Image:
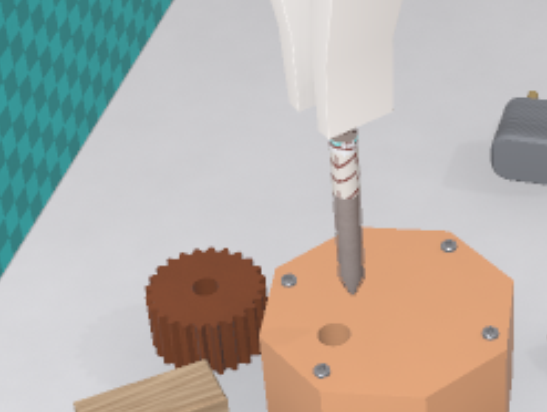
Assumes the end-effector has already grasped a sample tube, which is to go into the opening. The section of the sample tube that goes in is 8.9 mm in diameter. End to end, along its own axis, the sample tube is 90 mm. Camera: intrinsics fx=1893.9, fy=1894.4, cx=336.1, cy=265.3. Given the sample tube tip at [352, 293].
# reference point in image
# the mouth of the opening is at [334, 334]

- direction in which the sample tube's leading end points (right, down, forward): [0.05, 0.75, 0.66]
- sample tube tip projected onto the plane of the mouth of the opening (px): [354, 322]
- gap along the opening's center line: 1.31 cm
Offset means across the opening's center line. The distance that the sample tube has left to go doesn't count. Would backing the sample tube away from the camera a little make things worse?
Yes
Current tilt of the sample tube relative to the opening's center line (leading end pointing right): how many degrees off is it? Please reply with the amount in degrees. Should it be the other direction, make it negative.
0
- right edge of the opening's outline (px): [350, 333]
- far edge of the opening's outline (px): [333, 323]
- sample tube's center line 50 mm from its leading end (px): [345, 176]
